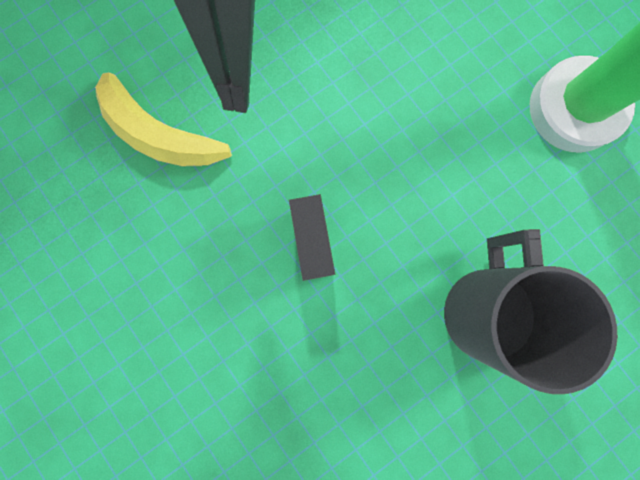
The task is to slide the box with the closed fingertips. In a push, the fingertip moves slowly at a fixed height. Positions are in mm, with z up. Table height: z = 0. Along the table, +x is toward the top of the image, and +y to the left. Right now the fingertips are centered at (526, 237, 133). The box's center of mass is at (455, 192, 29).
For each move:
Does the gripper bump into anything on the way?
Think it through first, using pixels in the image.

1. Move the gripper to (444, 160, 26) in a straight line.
Path of the gripper's tip: (236, 106) to (348, 253)
Height above the table: 133 mm to 26 mm
After 107 mm, a finger hits the box at (315, 212).
Answer: Yes
